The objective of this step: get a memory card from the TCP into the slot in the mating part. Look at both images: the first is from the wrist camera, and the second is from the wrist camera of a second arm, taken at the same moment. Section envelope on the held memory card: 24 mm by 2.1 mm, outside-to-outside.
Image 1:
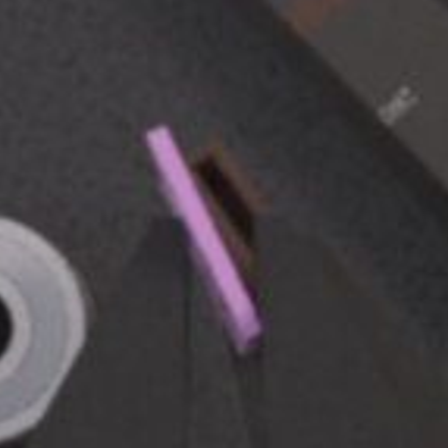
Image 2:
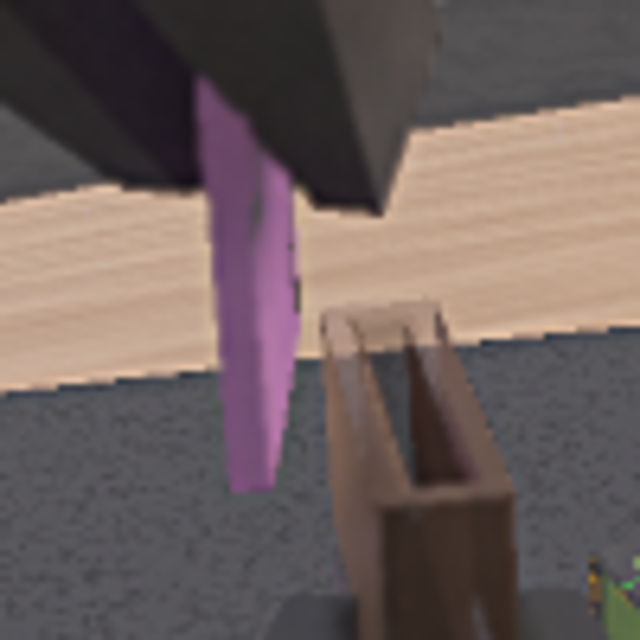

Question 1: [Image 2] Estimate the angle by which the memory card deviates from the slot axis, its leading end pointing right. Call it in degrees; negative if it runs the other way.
0
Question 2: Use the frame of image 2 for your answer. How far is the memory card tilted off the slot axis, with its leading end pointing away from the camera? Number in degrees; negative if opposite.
0
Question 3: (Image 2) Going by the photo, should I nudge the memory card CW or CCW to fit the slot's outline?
Nudge it 9° CCW.
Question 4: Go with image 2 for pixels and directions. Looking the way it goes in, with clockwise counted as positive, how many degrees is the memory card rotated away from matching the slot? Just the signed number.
+9
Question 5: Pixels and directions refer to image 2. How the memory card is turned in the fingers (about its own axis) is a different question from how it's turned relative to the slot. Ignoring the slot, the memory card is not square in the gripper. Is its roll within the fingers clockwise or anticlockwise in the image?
Anticlockwise
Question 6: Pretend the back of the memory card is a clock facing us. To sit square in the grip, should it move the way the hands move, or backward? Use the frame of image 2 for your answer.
It should move the way the hands move, 25°.
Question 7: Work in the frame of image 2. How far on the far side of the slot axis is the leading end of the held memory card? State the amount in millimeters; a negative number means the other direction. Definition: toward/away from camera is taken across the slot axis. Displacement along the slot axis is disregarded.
-0.8
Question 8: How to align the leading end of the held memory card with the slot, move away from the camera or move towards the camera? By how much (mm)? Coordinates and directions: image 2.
away, 0.8 mm
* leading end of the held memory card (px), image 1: [208, 270]
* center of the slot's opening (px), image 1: [256, 237]
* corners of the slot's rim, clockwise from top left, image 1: [194, 167], [212, 155], [318, 308], [300, 321]
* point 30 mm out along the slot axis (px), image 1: [264, 192]
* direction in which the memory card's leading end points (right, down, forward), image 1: [-0.02, 0.17, 0.99]
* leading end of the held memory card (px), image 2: [269, 401]
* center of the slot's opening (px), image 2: [408, 391]
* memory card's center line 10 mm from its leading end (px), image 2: [256, 227]
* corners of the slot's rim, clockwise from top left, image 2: [356, 316], [405, 312], [470, 480], [411, 485]
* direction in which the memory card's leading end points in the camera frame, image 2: [0.04, 0.90, 0.44]
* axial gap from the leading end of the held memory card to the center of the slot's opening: 0.2 mm
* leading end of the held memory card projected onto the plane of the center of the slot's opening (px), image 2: [269, 404]
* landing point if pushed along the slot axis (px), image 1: [208, 270]
